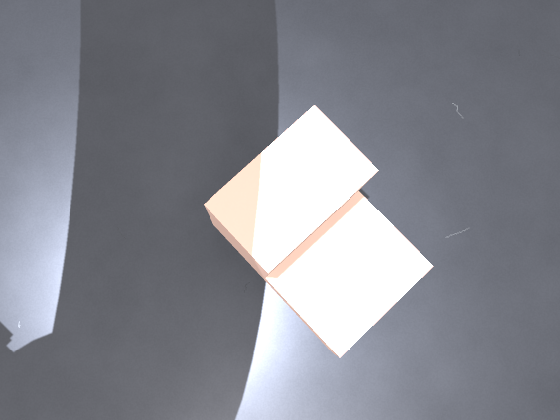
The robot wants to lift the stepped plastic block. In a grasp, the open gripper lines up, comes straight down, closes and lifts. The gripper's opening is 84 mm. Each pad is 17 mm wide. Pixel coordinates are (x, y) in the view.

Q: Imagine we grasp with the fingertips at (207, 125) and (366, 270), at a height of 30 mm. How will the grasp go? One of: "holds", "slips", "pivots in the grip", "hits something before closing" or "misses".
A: holds
